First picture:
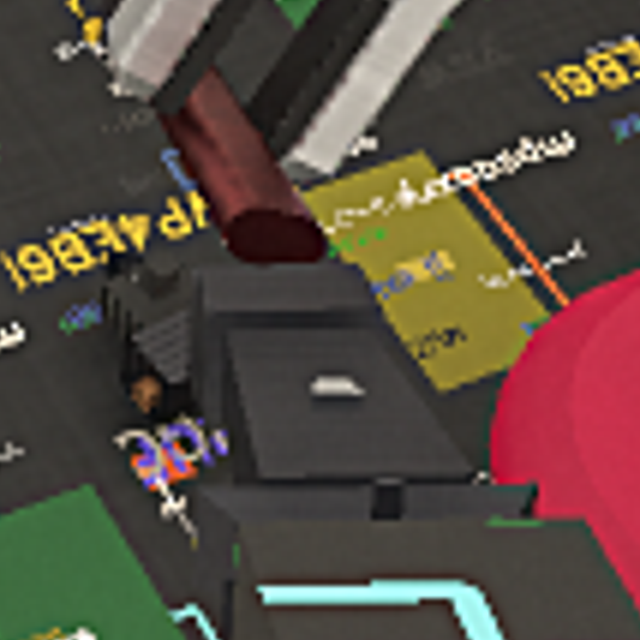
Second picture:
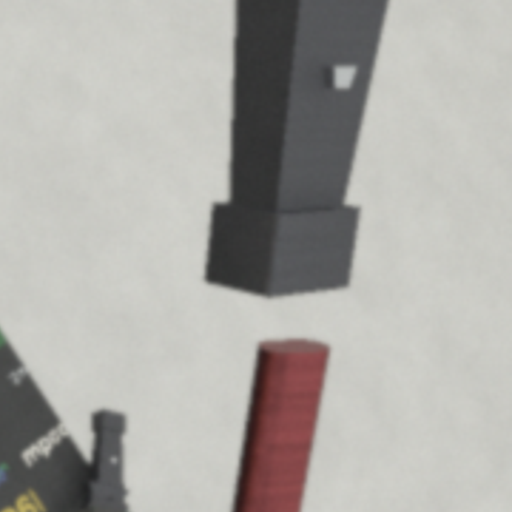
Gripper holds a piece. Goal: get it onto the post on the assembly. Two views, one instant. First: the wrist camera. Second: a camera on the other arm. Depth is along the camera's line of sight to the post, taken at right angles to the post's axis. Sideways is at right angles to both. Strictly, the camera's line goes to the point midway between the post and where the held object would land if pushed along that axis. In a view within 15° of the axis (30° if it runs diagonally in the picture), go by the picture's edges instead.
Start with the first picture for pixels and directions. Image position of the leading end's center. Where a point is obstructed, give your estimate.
(273, 320)
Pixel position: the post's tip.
(275, 240)
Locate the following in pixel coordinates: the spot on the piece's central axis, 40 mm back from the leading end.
(391, 602)
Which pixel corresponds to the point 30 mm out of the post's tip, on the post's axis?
(369, 396)
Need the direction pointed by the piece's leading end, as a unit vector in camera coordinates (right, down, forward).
[0.03, -0.41, 0.91]
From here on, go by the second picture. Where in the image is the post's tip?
(294, 345)
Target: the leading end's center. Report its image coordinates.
(275, 285)
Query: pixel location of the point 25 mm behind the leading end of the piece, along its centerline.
(307, 32)
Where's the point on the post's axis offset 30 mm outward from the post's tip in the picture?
(346, 38)
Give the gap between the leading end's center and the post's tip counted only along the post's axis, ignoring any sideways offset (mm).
5.2 mm
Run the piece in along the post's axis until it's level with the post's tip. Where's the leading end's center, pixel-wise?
(268, 333)
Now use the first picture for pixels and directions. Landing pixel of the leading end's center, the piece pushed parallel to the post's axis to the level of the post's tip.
(259, 295)
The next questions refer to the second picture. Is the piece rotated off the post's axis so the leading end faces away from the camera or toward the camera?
Toward
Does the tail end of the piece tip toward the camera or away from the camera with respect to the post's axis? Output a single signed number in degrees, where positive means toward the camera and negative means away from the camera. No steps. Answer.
-3
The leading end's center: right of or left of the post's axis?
Left
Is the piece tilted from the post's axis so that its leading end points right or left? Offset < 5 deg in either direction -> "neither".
neither
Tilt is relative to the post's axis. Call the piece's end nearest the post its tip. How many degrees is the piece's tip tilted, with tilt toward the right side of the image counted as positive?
2°
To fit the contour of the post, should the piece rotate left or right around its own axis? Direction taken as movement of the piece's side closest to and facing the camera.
Left
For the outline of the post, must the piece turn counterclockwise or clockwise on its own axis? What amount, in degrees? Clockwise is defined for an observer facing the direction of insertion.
Clockwise, 16 deg
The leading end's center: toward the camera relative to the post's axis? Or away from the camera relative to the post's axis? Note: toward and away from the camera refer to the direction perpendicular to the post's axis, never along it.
Away
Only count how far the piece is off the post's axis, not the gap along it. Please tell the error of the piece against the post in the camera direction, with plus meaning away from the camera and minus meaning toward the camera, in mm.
+3.5 mm
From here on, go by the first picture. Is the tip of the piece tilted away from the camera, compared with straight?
No
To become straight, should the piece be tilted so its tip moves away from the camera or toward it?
It should be tilted so its tip moves away from the camera.
